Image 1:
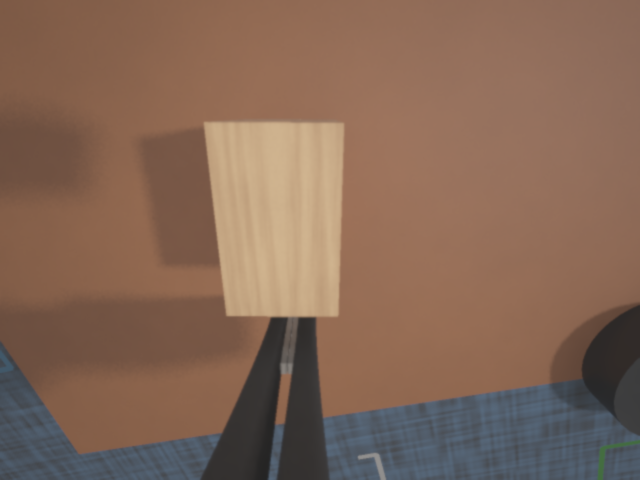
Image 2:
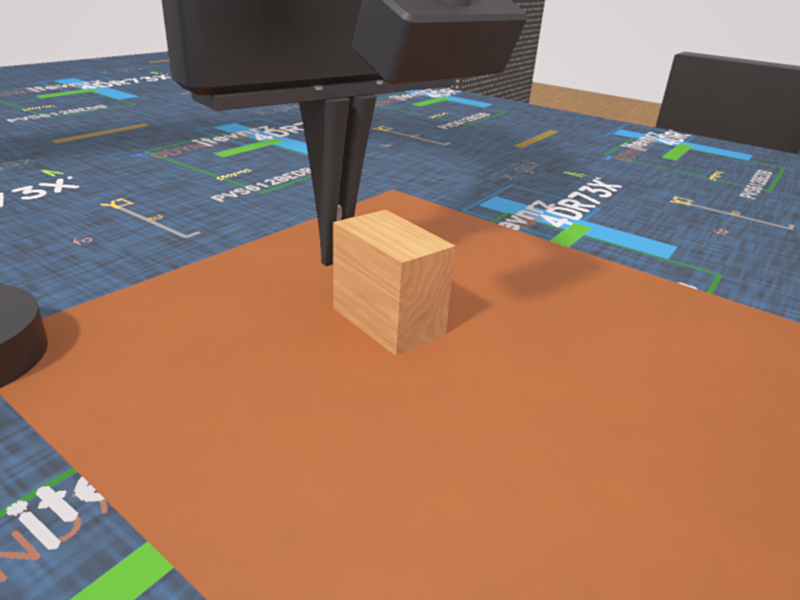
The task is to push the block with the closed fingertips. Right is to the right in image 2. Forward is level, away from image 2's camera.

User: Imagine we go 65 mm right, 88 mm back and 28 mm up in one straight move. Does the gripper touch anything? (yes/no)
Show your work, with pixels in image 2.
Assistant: Path of the gripper's tip: [335, 262] to [479, 306]
Height above the table: 14 mm to 42 mm
After 16 mm, a finger hits the block at [369, 214].
Answer: yes
